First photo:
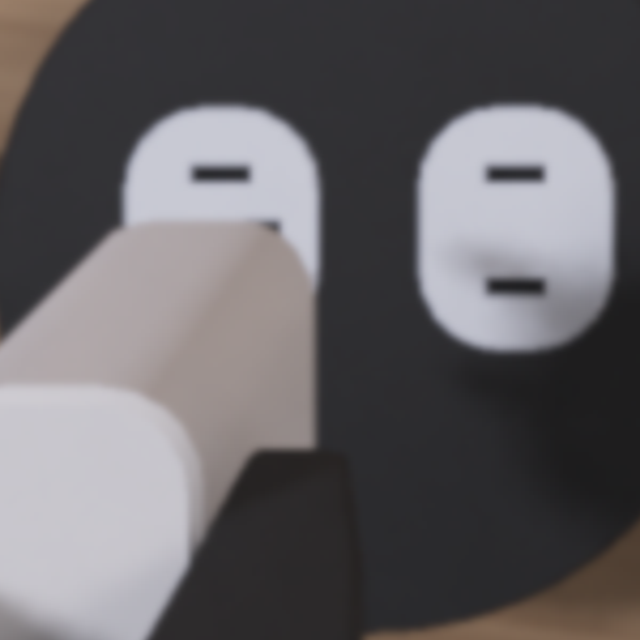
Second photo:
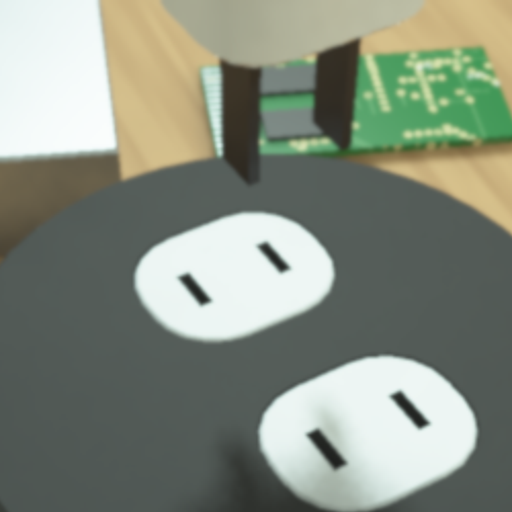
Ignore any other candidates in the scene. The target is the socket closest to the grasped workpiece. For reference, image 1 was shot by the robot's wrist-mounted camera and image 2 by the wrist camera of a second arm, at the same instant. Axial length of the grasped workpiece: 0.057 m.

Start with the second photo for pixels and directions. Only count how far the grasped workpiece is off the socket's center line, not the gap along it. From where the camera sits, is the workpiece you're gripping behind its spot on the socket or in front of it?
In front
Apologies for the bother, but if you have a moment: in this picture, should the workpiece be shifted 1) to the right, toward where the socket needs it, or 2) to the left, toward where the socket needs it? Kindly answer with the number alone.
2
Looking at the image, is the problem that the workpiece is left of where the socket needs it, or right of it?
It's right of it.
